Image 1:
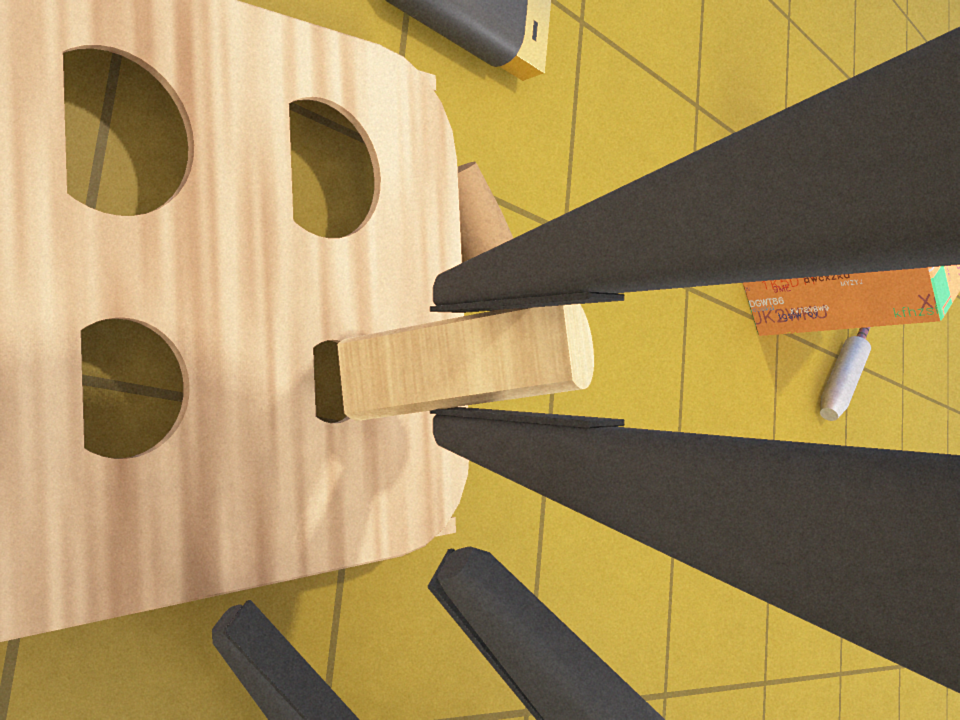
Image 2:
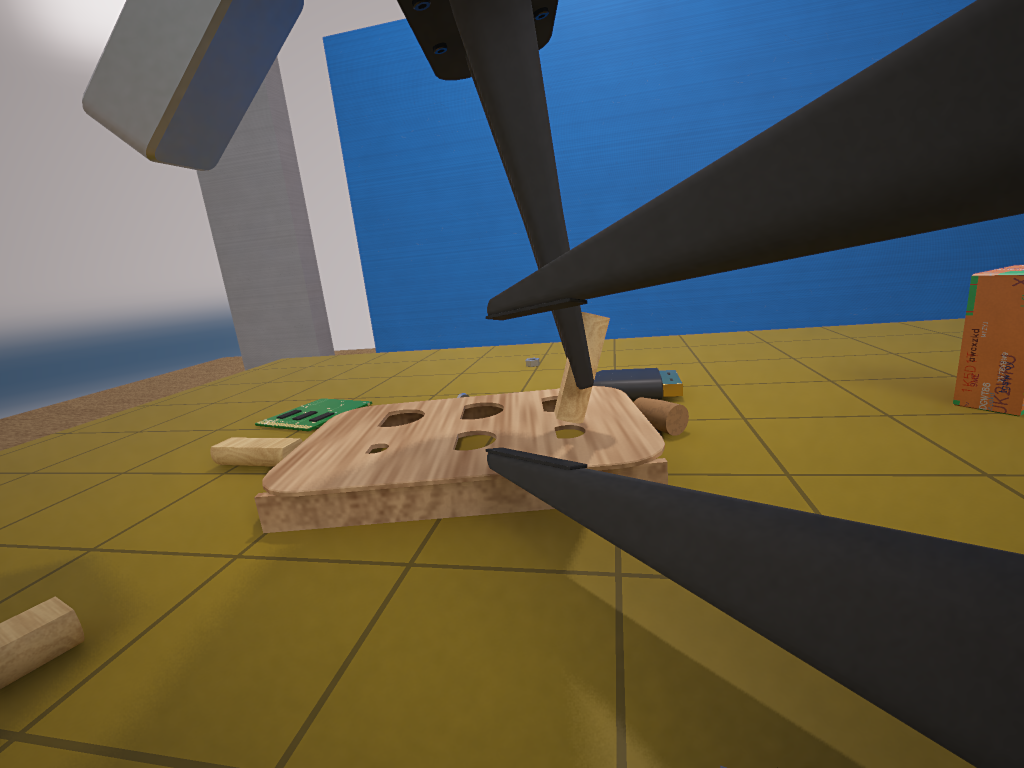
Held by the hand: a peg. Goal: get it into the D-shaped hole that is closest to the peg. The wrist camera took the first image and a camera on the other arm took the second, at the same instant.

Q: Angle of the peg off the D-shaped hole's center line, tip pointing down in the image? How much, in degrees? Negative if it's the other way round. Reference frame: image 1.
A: 4.6
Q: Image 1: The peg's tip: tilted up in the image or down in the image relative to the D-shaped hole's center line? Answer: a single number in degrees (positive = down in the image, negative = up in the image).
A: 4.6
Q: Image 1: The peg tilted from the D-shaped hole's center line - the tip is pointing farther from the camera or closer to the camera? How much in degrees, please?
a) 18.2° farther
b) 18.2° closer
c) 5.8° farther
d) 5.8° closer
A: b
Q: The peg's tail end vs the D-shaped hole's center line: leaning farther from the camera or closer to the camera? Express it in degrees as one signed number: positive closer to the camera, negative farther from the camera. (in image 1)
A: -18.2
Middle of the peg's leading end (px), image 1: [354, 379]
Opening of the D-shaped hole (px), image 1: [334, 381]
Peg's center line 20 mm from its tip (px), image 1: [459, 361]
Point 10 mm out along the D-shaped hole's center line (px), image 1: [371, 379]
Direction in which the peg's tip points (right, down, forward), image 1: [-0.89, 0.15, 0.43]
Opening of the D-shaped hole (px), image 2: [566, 431]
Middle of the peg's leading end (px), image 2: [565, 417]
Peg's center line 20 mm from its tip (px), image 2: [578, 366]
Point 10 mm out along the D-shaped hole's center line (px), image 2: [564, 406]
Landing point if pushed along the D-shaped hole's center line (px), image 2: [566, 431]
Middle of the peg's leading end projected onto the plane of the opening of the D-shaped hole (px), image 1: [334, 380]
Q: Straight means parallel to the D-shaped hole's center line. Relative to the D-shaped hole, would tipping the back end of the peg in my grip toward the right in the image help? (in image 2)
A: No
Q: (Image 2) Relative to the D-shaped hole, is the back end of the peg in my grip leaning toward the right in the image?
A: Yes
